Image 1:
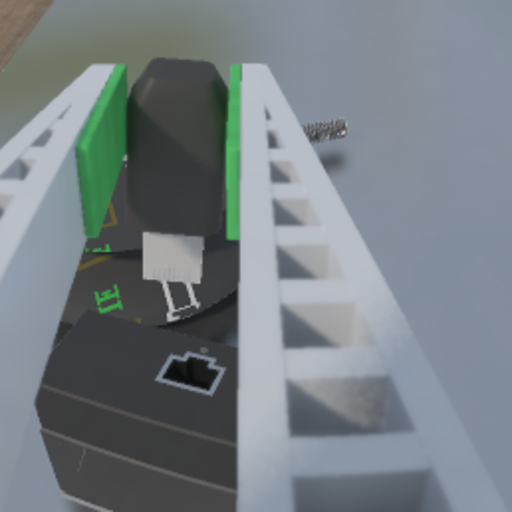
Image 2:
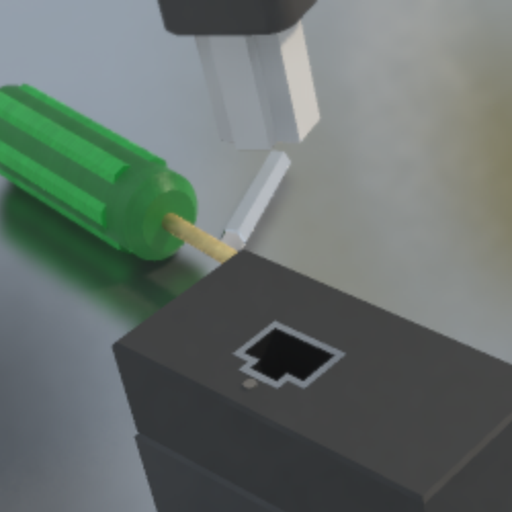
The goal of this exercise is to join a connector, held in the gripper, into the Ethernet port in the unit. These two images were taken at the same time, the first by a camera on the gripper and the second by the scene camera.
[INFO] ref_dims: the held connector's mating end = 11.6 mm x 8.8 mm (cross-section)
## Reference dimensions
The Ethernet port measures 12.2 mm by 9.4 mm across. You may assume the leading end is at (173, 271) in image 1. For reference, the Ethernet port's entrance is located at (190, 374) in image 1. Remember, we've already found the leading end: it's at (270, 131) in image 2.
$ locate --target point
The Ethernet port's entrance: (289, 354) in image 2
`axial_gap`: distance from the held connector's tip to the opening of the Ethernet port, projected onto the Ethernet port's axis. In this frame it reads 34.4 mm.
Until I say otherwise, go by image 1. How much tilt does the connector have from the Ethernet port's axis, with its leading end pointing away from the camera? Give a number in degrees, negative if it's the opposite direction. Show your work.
If it were straight, the connector would be seen about 52° from end-on
It's seen about 47° from end-on
Its rear end leans 52 - 47 = 5° toward the camera, so its leading end points away from the camera
Answer: 5
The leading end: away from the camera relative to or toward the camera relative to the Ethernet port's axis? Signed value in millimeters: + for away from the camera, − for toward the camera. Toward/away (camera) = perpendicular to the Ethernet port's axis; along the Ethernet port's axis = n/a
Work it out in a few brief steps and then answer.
Image 1: leading end at (173, 271), Ethernet port at (190, 374)
Image 2: leading end at (270, 131), Ethernet port at (289, 354)
Let g be the gap along the axis, d the offset away from image 1's camera, and s the offset to the right in image 1
s ≈ -1.8 mm
In image 1 it looks 21.5 mm out along the axis: 0.69 g + 0.73 d + 0.01 s = 21.5
In image 2 it looks 28.5 mm out along the axis: 0.79 g - 0.57 d + 0.23 s = 28.5
Solving: g = 34.4 mm, d = -3.0 mm
Answer: -3.0
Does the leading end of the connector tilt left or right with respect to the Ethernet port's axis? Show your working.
Leading end at (173, 271)
30 mm back along its center line: (177, 148)
If it were straight, that would be at (162, 142)
The difference has a component of 14.8 px right
At about 5.48 px/mm, that's 14.8 / 5.48 = 2.7 mm
Its rear end leans asin(2.7 / 30) = 5° that way, so its leading end points left
Answer: Left
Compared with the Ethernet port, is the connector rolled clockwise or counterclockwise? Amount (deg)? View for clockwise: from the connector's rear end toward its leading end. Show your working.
Across its leading end, its midline runs from (144, 269) to (201, 273)
Matched to the Ethernet port, that would run from (147, 263) to (199, 279)
So it's rolled about 19° counterclockwise
Answer: Counterclockwise, 19°
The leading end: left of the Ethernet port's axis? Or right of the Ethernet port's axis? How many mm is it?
Left, 1.8 mm
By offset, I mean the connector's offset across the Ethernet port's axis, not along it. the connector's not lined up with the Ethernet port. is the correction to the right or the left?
to the right
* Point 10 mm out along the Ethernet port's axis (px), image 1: (188, 345)
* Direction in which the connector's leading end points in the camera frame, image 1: [-0.08, 0.89, 0.46]
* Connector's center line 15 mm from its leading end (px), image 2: (244, 14)
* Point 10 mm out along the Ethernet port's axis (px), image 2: (279, 298)
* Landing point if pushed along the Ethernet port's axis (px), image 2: (305, 342)
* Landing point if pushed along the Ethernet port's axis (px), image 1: (184, 384)
